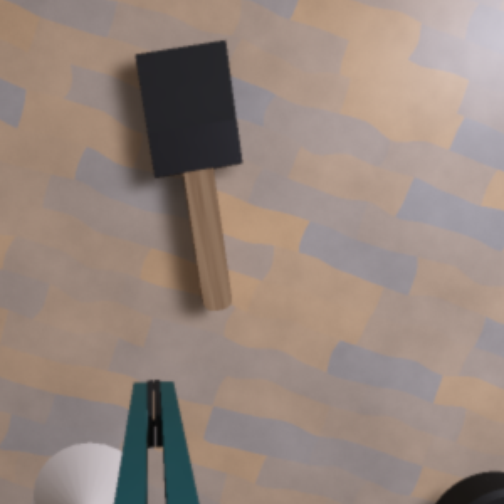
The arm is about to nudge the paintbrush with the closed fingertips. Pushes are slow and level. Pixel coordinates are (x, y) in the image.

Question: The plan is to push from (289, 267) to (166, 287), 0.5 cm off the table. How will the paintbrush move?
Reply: It slides, and turns clockwise by about 25° (seen from above).
